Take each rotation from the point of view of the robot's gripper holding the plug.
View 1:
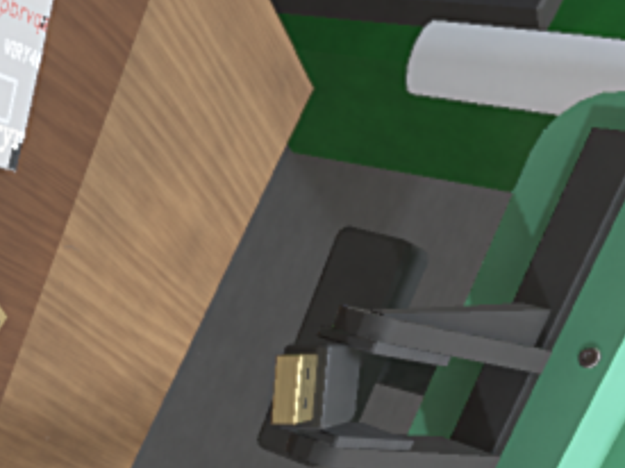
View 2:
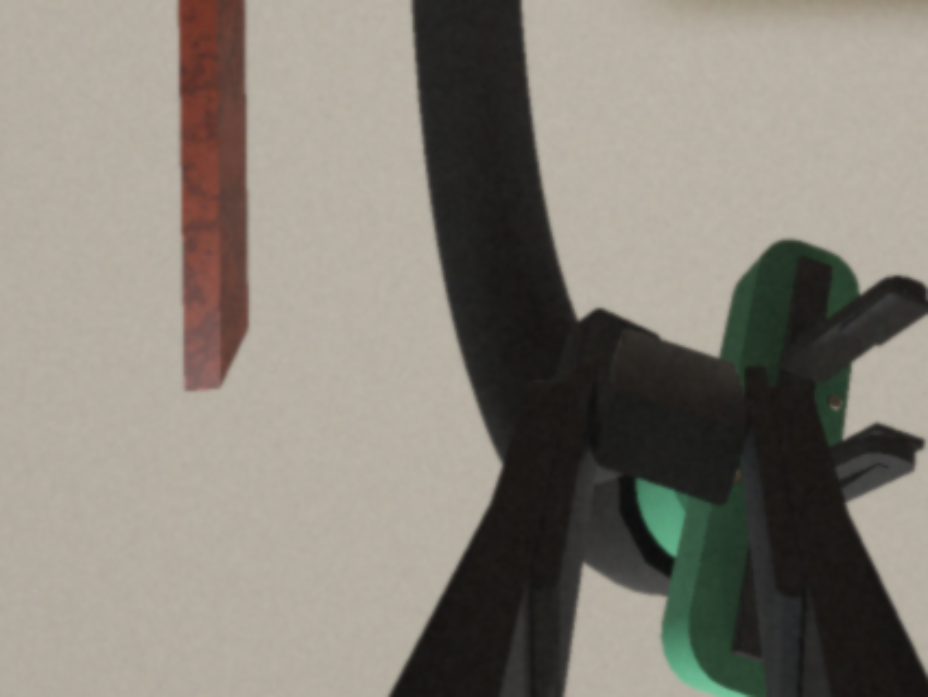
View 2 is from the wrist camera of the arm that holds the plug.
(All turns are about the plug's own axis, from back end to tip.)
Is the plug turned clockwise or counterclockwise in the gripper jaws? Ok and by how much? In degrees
17° clockwise
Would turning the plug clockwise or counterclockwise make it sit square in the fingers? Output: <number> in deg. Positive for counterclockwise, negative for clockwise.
17
